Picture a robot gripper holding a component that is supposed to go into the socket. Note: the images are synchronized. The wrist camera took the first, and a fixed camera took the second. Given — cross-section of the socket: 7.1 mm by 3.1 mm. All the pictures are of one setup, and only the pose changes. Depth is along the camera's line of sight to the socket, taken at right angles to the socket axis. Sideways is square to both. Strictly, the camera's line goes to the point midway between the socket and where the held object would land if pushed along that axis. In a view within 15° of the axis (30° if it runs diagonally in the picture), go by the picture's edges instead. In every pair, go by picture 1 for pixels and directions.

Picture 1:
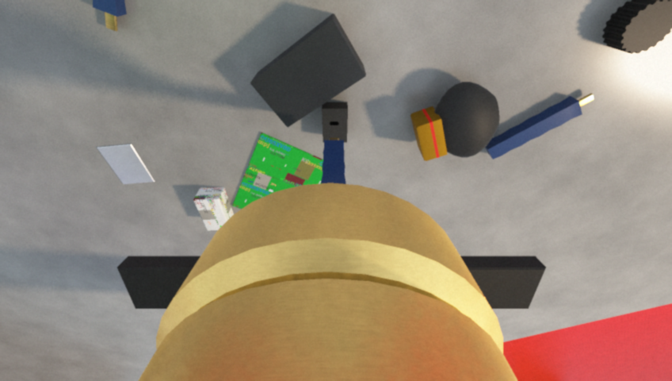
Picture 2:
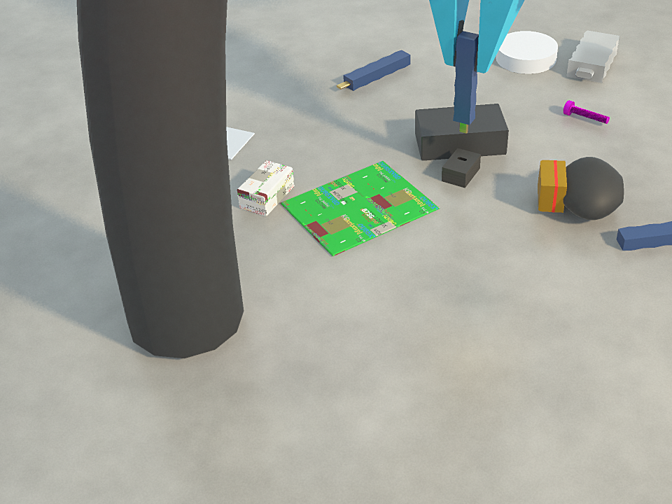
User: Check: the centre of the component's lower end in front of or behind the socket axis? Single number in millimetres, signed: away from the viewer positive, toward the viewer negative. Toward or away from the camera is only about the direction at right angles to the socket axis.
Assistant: 0
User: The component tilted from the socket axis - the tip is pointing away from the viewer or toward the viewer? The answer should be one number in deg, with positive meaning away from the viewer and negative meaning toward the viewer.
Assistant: 0
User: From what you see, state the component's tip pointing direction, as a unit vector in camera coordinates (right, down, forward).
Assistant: [0.00, -0.63, 0.78]

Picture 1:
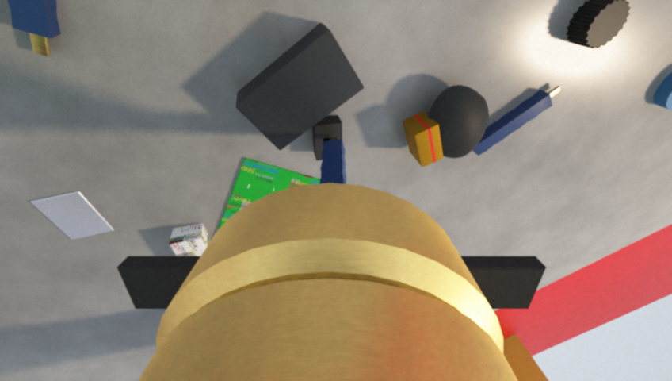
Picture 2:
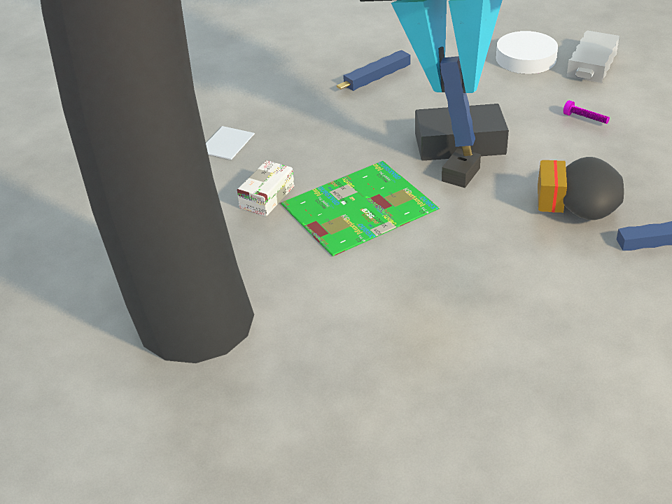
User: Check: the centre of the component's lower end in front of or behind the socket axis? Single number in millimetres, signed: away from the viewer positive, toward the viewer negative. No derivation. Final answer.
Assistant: -1
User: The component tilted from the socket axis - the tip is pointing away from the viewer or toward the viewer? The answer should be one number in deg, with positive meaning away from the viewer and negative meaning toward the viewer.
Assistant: 5
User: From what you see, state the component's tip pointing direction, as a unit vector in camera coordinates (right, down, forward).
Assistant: [0.00, -0.63, 0.78]
